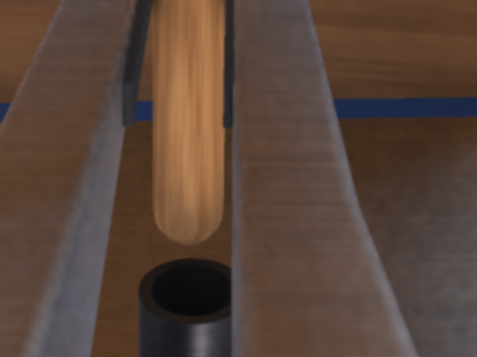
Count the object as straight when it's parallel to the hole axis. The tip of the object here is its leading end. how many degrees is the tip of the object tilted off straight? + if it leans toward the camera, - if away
+6°
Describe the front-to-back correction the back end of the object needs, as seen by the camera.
Leaning toward the camera
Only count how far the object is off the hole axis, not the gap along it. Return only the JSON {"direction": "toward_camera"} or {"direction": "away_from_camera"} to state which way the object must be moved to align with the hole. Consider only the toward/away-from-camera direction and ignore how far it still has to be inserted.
{"direction": "toward_camera"}
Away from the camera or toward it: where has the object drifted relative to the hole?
Away from it
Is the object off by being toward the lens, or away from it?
Away from the lens, 7 mm.
